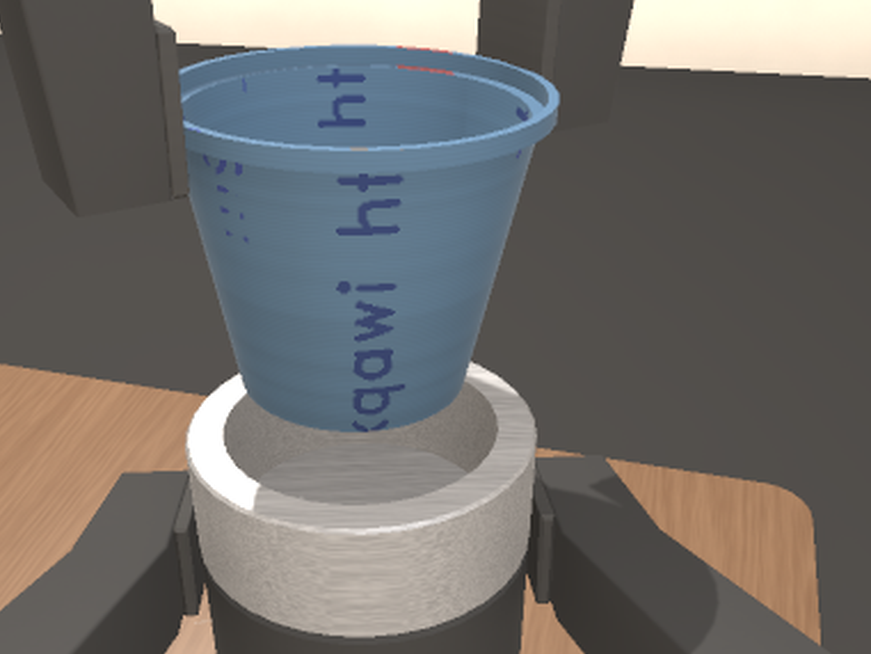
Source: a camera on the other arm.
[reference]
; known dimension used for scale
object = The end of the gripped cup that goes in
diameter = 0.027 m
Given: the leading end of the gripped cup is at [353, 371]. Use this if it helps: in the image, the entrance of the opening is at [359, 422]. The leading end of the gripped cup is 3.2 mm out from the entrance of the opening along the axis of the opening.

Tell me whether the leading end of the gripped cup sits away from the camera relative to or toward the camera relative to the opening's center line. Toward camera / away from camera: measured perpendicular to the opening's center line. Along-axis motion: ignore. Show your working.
Leading end at [353, 371], opening at [359, 422]
Gap along the axis ≈ 3.2 mm
Pushed straight in, it lands at [354, 394]
Its miss has a component of 28.3 px away from the camera
Scale that way ≈ 4.29 px/mm
Offset = 28.3 / 4.29 = 6.6 mm
Final answer: Away
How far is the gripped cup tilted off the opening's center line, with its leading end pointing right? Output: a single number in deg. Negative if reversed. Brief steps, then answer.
Leading end at [353, 371]
30 mm back along its center line: [354, 124]
If it were straight, that would be at [343, 124]
The difference has a component of 11.0 px right
At about 9.44 px/mm, that's 11.0 / 9.44 = 1.2 mm
Its rear end leans asin(1.2 / 30) = 2° that way, so its leading end points left
Final answer: -2
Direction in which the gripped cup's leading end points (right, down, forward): [0.00, 0.84, 0.54]
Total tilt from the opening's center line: 2°
